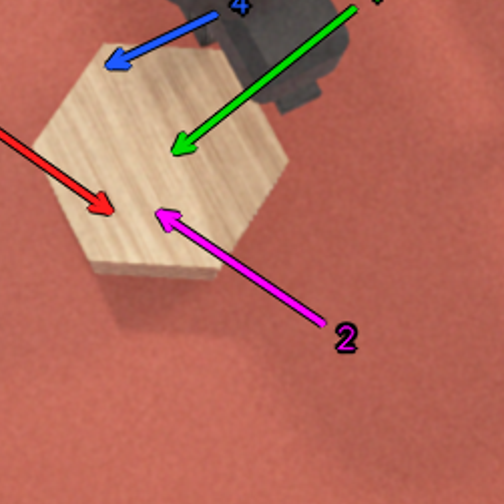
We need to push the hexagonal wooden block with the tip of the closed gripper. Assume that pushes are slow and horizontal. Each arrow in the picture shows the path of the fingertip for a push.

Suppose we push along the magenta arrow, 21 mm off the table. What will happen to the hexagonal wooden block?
It slides, and turns clockwise by about 25° (seen from above).

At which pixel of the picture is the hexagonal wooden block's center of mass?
(160, 165)
